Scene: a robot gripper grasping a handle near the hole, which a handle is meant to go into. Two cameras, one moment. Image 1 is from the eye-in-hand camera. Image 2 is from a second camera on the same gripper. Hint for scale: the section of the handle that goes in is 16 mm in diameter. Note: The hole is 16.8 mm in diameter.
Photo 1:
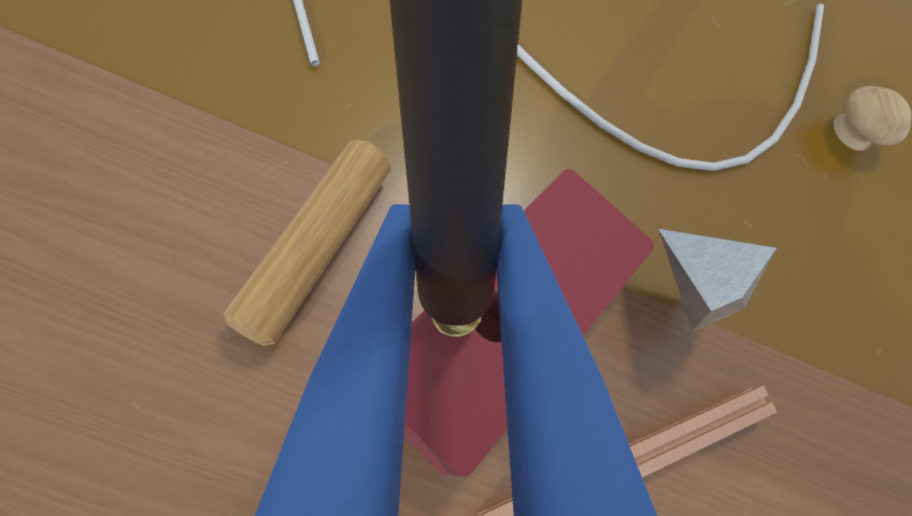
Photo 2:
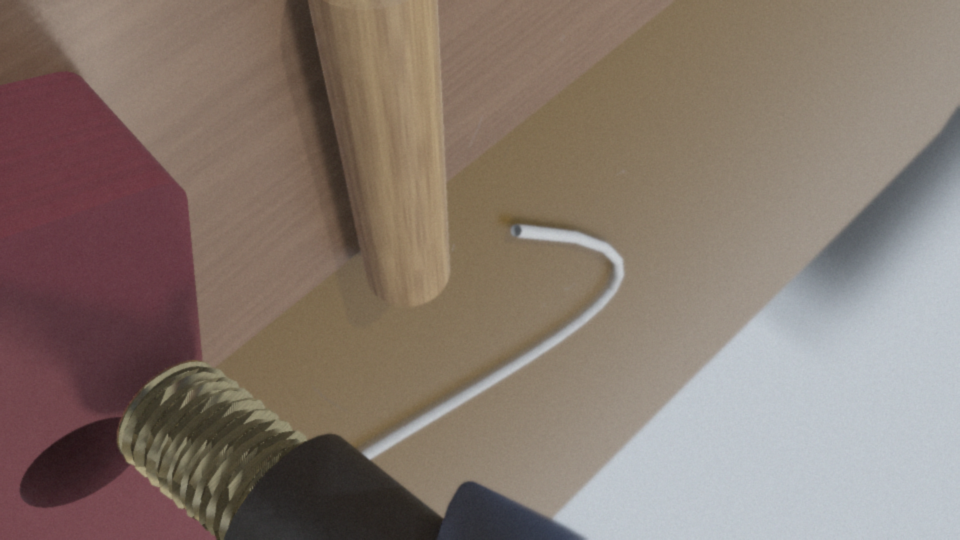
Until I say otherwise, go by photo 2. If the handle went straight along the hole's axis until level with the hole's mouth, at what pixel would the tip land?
[149, 384]
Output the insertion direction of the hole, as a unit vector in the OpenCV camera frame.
[-0.67, -0.61, 0.41]
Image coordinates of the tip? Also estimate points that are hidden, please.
[168, 409]
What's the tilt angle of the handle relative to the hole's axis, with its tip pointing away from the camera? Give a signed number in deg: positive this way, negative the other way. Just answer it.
6
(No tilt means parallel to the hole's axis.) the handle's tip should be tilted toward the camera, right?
yes
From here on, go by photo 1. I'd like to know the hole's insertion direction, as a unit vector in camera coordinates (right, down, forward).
[-0.21, 0.35, 0.91]
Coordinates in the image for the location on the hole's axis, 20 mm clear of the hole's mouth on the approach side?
[515, 298]
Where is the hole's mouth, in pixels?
[496, 316]
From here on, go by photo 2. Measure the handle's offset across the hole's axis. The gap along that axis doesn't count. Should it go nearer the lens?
No
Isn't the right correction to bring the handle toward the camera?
No
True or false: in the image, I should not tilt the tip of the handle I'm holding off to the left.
True
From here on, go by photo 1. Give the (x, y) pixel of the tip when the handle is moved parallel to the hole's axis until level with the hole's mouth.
[452, 316]
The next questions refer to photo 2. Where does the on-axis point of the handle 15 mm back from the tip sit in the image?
[244, 471]
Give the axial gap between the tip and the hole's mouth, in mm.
5 mm
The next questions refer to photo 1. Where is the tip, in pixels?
[456, 312]
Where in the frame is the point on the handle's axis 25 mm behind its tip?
[456, 286]
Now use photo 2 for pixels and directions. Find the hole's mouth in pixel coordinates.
[85, 462]
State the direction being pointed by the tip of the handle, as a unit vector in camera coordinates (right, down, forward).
[-0.80, -0.45, 0.40]
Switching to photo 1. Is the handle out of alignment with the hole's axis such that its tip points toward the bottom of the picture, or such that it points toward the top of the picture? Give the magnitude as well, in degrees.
down, 1 deg
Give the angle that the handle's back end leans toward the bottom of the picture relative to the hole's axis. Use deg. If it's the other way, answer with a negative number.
-1
